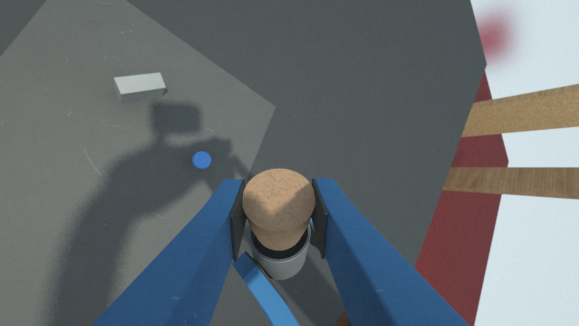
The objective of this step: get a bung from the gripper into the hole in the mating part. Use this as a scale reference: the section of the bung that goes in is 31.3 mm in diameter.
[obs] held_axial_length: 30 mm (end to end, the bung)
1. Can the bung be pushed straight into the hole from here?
Yes. It's lined up and straight, so slide it straight in.
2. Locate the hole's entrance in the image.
(279, 229)
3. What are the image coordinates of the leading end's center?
(279, 226)
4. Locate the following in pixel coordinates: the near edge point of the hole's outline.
(279, 259)
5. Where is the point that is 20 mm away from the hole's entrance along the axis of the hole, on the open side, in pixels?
(279, 212)
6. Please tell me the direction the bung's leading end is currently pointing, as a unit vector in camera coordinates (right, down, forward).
[-0.03, 0.66, 0.75]
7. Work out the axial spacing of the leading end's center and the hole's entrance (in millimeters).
4 mm
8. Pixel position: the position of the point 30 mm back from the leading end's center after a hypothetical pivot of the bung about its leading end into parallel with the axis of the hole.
(278, 196)
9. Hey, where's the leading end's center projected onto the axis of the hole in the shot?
(279, 226)
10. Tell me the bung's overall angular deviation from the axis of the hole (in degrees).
0.2°
